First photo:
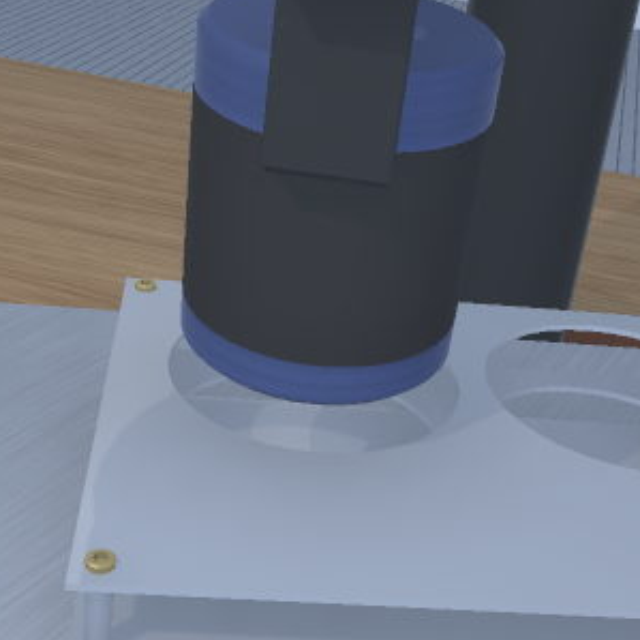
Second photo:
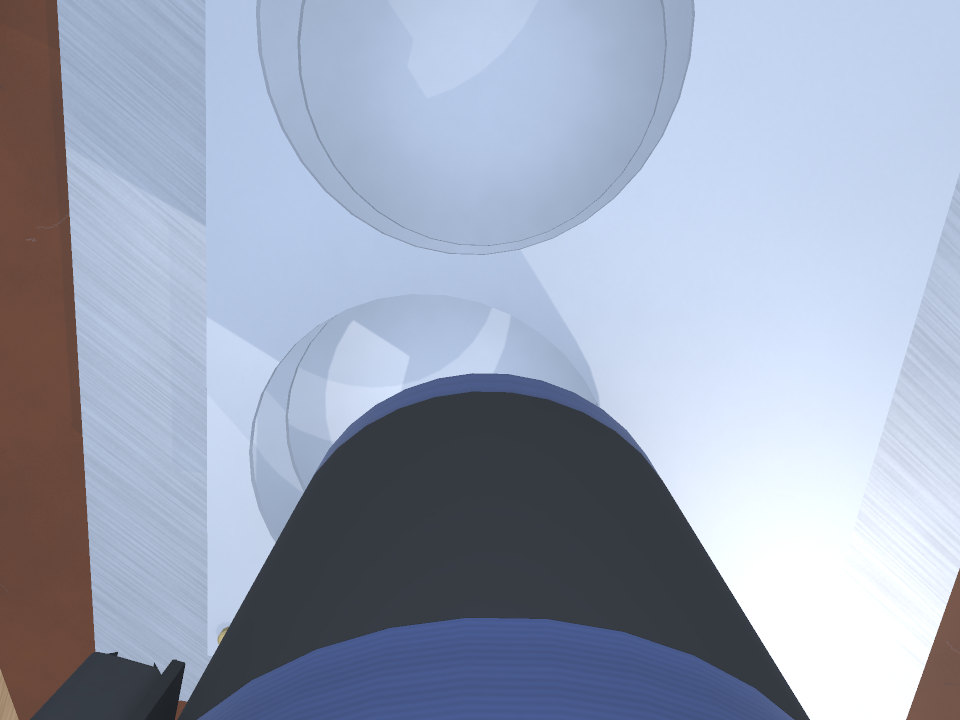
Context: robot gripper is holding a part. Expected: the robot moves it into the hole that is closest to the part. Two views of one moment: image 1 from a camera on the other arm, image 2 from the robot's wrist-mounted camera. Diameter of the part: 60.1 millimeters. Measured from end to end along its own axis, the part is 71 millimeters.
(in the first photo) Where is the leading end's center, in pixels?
[315, 331]
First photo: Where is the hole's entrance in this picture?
[314, 370]
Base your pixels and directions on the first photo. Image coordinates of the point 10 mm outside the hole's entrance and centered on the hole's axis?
[319, 333]
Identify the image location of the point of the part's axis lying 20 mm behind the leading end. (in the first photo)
[324, 252]
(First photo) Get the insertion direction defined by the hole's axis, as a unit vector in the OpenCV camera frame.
[-0.11, 0.90, 0.43]
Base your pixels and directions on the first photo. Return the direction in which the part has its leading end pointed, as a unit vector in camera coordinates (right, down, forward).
[-0.10, 0.86, 0.49]
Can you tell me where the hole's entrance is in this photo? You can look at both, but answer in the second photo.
[427, 475]
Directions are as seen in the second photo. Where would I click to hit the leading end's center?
[485, 542]
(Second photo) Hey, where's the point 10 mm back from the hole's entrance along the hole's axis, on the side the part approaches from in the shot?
[419, 499]
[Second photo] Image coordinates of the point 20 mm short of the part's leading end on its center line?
[487, 624]
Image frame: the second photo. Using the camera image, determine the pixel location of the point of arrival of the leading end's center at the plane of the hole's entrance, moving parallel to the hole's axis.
[490, 495]
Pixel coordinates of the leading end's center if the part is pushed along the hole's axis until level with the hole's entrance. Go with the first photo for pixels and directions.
[306, 396]
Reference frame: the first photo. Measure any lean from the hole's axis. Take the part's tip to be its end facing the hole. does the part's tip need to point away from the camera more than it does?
no
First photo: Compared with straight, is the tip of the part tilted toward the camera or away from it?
The tip is tilted 4° away from the camera.
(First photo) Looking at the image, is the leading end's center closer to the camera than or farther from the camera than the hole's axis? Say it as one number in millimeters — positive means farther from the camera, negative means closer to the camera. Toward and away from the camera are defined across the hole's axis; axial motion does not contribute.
-12
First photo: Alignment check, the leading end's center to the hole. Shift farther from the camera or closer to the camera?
farther
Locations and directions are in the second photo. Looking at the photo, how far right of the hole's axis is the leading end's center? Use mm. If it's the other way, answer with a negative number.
12
